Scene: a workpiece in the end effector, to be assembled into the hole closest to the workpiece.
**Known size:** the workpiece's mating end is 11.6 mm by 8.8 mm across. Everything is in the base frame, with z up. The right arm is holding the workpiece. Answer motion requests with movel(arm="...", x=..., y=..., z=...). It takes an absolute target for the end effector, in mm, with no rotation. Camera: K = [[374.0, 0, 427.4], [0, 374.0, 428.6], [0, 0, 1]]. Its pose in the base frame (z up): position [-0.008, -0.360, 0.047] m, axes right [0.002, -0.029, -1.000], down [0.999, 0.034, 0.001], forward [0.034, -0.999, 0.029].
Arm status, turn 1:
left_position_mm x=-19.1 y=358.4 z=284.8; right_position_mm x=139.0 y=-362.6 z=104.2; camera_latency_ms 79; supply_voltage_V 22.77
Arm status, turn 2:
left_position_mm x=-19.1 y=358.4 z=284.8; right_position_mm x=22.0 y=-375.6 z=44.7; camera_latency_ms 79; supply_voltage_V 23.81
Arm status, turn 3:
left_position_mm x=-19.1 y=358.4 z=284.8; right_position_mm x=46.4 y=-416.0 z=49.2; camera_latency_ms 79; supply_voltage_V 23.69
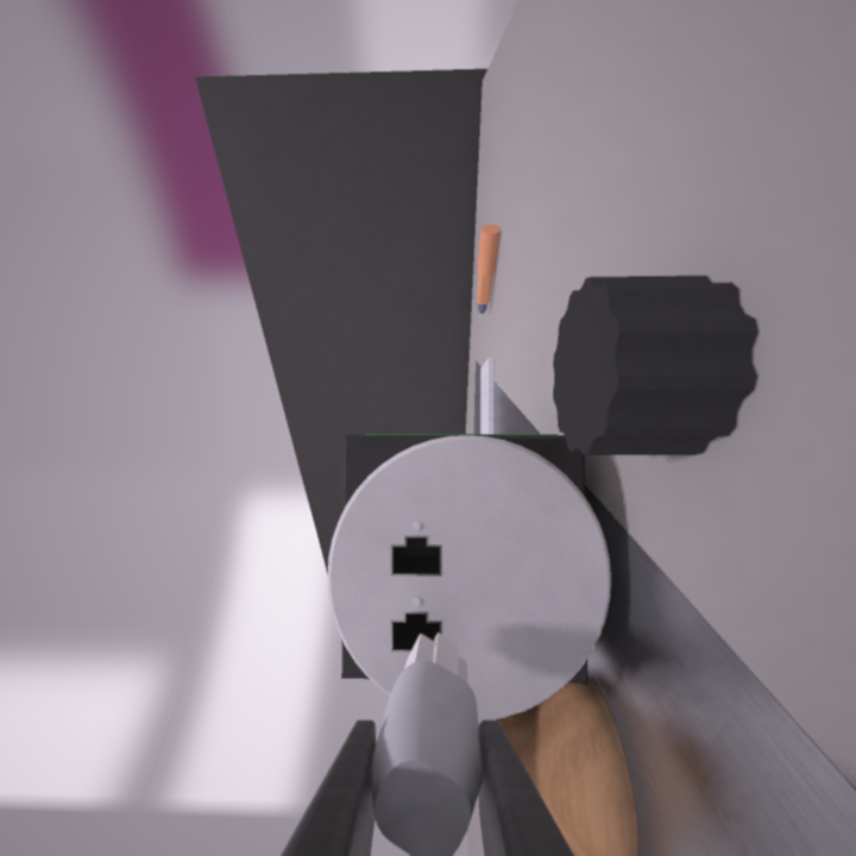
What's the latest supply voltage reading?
23.69 V
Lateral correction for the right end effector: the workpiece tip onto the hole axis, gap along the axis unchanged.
movel(arm="right", x=45.3, y=-416.1, z=54.2)
